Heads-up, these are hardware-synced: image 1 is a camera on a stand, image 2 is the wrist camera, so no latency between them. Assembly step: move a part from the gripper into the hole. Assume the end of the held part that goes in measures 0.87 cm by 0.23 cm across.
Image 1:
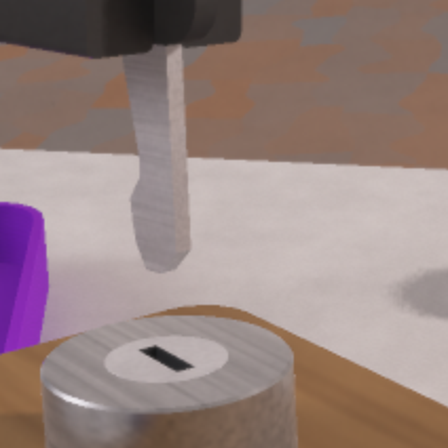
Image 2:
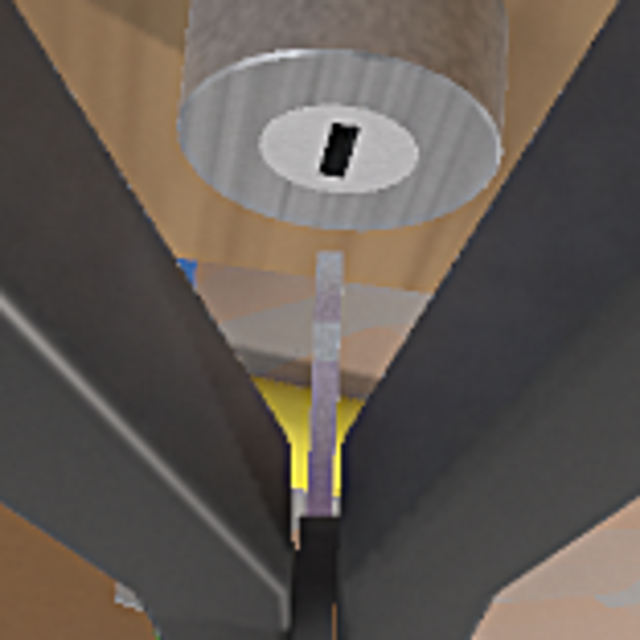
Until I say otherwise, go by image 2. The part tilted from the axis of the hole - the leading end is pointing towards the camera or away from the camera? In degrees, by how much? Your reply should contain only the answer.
2 degrees away

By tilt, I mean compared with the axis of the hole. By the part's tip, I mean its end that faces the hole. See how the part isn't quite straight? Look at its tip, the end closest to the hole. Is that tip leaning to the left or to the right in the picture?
Left

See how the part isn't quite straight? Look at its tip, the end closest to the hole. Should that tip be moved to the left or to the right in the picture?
Right

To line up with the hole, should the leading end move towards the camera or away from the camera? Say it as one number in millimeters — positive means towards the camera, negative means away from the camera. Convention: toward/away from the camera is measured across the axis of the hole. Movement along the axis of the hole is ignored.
0.0

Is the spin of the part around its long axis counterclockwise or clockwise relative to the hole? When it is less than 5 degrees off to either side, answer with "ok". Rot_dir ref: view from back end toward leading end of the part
counterclockwise

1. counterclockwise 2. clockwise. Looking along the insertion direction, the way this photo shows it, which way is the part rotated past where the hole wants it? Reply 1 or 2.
1
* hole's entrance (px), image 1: [166, 358]
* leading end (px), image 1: [160, 269]
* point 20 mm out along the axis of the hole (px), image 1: [155, 196]
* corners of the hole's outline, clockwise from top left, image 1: [137, 350], [155, 345], [195, 367], [177, 372]
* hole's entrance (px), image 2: [338, 150]
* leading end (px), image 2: [330, 259]
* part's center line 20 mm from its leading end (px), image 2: [321, 462]
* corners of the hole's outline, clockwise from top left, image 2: [332, 121], [360, 126], [344, 178], [317, 174]
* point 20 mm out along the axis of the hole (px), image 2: [321, 349]
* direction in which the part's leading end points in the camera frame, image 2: [0.04, -0.96, 0.27]
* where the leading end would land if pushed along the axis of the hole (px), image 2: [339, 150]
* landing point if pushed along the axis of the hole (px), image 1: [166, 358]
